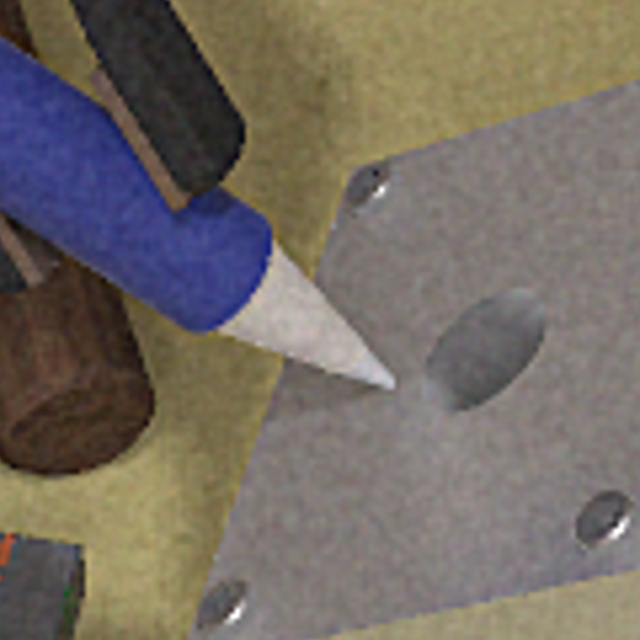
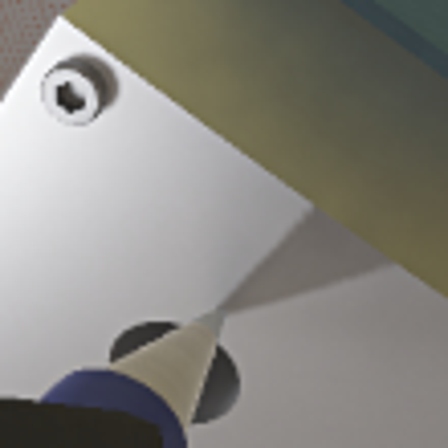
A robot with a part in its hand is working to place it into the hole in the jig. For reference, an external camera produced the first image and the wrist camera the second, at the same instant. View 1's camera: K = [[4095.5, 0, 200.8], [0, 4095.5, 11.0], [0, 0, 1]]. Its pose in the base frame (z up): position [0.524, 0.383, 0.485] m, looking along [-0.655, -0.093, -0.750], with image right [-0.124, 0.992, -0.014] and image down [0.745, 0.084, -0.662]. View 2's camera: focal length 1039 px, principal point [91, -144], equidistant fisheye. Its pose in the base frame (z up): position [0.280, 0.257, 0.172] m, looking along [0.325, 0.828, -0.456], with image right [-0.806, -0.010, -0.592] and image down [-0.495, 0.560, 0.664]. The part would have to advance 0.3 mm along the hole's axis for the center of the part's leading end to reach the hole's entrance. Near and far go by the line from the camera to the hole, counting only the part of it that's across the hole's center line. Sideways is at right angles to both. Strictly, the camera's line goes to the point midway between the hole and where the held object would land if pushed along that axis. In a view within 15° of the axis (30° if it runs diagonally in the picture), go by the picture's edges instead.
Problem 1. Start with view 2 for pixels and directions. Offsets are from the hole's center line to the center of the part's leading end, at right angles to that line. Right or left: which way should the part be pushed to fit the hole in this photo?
It should be pushed to the left.

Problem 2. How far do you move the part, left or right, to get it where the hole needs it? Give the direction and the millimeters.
1.6 mm left

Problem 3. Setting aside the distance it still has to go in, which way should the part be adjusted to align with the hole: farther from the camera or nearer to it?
Farther

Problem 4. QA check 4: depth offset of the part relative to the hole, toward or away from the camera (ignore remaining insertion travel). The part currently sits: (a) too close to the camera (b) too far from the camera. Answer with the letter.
a

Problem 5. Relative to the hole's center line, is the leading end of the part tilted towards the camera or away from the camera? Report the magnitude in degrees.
Away, 6°

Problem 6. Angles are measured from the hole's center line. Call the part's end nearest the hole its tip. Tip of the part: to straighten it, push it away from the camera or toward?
Toward

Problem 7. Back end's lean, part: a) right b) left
b

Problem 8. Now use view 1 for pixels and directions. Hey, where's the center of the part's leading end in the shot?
[390, 383]

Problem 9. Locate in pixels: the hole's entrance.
[484, 350]

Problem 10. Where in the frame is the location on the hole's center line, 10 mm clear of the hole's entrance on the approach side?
[424, 288]

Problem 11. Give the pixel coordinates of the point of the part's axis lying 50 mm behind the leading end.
[35, 146]

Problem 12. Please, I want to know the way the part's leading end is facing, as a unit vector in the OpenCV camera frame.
[0.70, 0.50, 0.52]

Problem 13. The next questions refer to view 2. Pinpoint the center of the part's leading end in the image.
[220, 313]

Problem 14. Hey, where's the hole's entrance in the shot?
[173, 375]

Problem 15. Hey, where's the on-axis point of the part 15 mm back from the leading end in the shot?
[160, 382]

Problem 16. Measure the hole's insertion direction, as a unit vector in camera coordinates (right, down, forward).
[0.37, -0.22, 0.90]

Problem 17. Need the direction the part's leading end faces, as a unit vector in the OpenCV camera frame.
[0.47, -0.07, 0.88]

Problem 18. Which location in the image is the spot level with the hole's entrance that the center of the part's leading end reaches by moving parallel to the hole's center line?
[220, 311]

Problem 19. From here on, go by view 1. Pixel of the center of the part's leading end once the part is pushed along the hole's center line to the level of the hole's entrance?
[392, 384]

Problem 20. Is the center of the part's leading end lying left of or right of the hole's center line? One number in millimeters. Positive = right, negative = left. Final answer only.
-9.1

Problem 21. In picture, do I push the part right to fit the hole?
Yes
